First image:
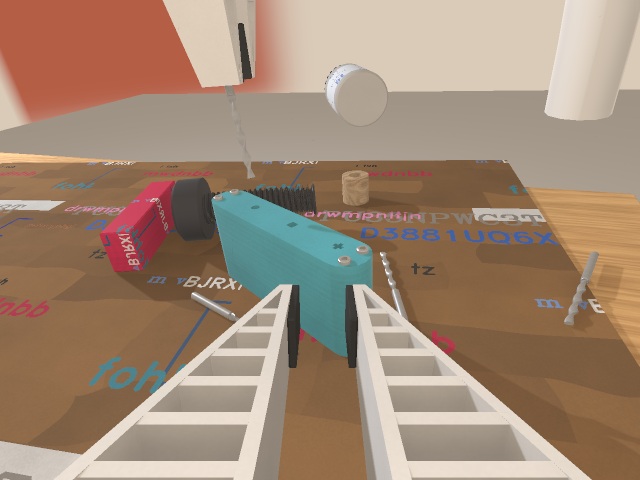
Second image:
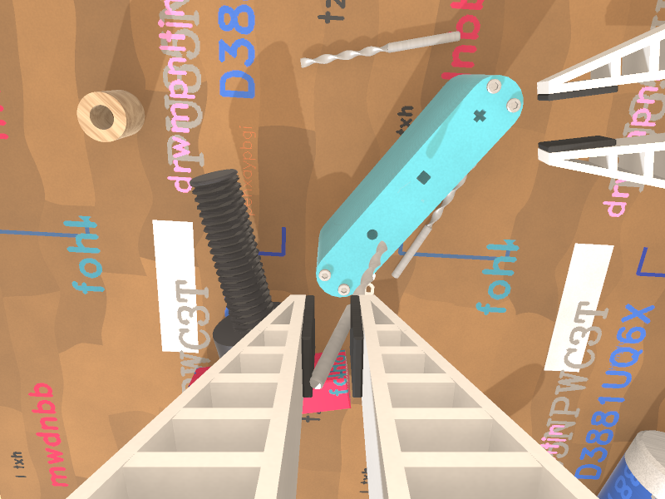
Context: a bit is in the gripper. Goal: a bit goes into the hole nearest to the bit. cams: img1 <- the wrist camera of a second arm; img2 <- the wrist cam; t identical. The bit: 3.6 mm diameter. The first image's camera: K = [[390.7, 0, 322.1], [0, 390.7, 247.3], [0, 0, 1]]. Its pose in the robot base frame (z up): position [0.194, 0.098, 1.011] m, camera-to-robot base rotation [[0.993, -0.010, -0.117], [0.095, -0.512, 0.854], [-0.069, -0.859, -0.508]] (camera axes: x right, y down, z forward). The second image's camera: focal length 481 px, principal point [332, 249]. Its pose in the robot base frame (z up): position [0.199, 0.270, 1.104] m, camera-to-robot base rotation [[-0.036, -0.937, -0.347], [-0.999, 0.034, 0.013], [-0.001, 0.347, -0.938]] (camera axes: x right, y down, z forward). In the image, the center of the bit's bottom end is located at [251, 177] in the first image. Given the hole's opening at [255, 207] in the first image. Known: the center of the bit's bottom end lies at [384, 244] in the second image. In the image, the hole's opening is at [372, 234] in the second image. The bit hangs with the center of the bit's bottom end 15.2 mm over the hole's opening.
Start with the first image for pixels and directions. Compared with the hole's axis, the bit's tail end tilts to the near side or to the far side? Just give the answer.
far side

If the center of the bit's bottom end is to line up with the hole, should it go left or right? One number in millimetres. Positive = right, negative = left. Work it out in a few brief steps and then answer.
Leading end at [251, 177], hole at [255, 207]
Gap along the axis ≈ 15.2 mm
Pushed straight in, it lands at [257, 209]
Its miss has a component of 1.1 px right
Scale that way ≈ 2.22 px/mm
Offset = 1.1 / 2.22 = 0.5 mm
=> -0.5

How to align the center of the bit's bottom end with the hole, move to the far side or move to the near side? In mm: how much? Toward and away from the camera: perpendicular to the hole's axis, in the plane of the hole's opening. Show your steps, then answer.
The first image: leading end at [251, 177], hole at [255, 207]
The second image: leading end at [384, 244], hole at [372, 234]
Let g be the gap along the axis, d the offset away from the first image's camera, and s the offset to the right in the first image
s ≈ 0.5 mm
In the first image it looks 12.8 mm out along the axis: 0.92 g + 0.4 d = 12.8
In the second image it looks 2.9 mm across the axis (right is positive): -1.0 d - 0.09 s = 2.9
Solving: g = 15.2 mm, d = -2.9 mm
=> far side, 2.9 mm

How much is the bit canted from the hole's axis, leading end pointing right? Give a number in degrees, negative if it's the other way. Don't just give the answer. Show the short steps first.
Leading end at [251, 177]
30 mm back along its center line: [233, 107]
If it were straight, that would be at [239, 105]
The difference has a component of 5.8 px left
At about 2.48 px/mm, that's 5.8 / 2.48 = 2.3 mm
Its tail end leans asin(2.3 / 30) = 4° that way, so its leading end points right
=> 4
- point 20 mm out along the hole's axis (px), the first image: [248, 165]
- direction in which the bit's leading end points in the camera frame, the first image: [0.22, 0.96, 0.16]
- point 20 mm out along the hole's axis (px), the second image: [377, 254]
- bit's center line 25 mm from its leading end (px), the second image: [362, 288]
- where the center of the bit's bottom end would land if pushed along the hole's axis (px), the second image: [379, 230]

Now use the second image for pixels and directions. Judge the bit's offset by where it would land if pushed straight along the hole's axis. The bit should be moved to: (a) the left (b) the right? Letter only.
a

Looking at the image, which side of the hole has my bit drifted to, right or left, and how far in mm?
Right, 2.9 mm

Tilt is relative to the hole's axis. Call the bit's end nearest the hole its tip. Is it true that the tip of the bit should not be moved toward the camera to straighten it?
Yes

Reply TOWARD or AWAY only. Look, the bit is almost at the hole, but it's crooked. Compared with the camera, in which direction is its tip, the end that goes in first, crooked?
TOWARD
